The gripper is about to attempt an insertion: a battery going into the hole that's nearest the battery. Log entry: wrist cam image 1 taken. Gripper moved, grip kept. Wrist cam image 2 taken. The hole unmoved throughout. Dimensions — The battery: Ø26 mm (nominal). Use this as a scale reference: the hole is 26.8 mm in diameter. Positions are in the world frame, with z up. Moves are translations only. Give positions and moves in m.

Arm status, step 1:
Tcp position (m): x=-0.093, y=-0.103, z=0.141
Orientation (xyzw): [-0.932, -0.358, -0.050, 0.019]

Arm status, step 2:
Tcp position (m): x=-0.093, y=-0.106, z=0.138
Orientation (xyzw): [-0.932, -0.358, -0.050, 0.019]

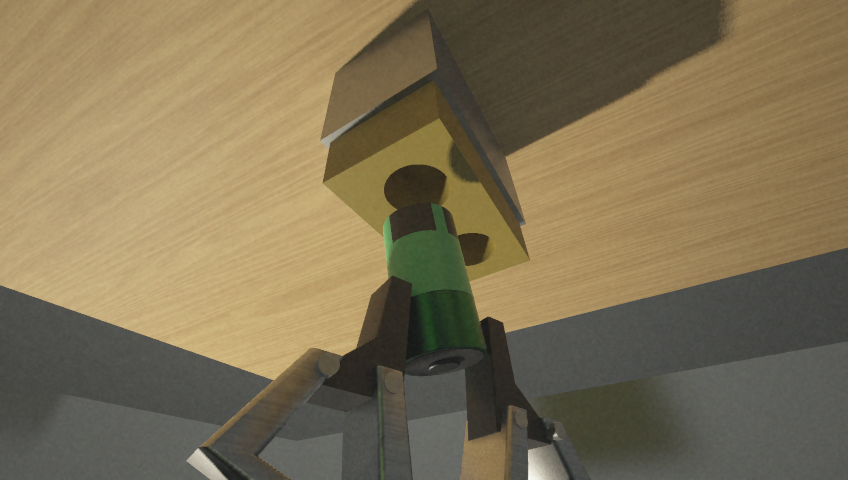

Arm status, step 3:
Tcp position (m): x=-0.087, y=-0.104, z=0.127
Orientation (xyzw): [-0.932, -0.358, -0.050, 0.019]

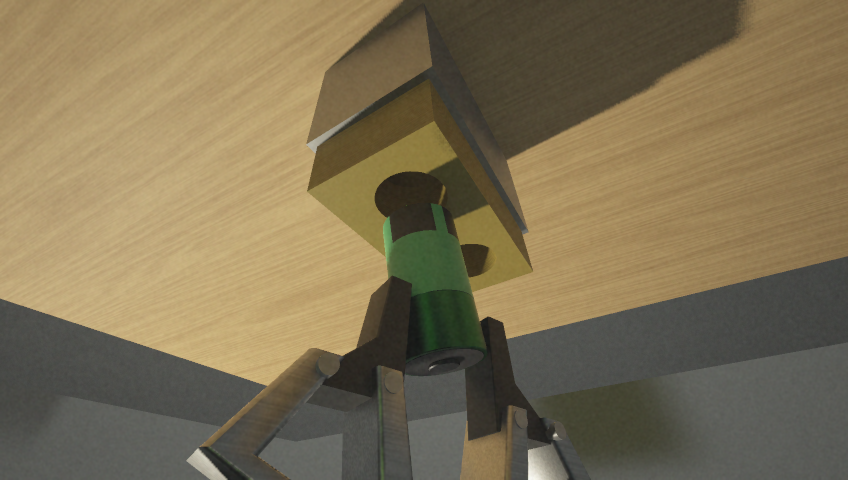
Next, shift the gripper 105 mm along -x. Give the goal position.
x=-0.192, y=-0.104, z=0.127
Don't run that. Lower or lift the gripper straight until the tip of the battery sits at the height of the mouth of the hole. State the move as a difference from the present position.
x=0.000, y=0.000, z=-0.008
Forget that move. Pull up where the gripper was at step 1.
x=-0.093, y=-0.103, z=0.141
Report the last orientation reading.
[-0.932, -0.358, -0.050, 0.019]
